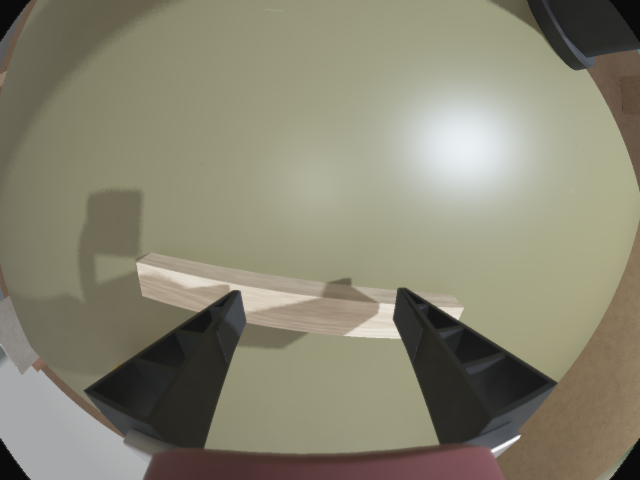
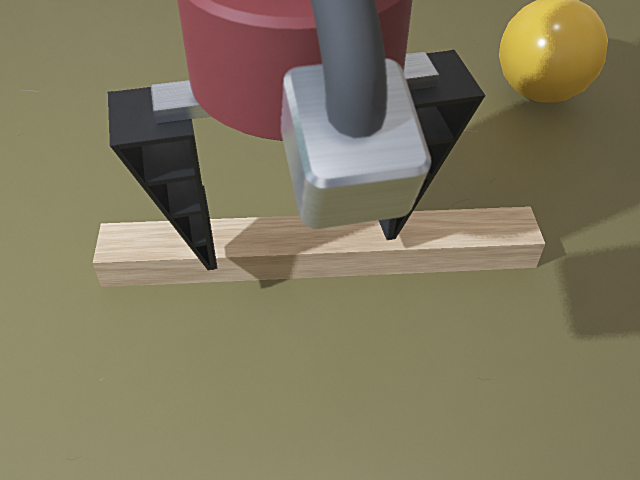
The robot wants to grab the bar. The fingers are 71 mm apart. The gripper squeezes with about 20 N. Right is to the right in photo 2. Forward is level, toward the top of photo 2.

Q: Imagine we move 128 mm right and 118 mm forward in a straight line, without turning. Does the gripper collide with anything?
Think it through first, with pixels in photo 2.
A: Path of the gripper's tip: [299, 239] to [540, 80]
Height above the table: 27 mm to 27 mm
After 145 mm, a finger hits the ball at [572, 77].
Answer: Yes
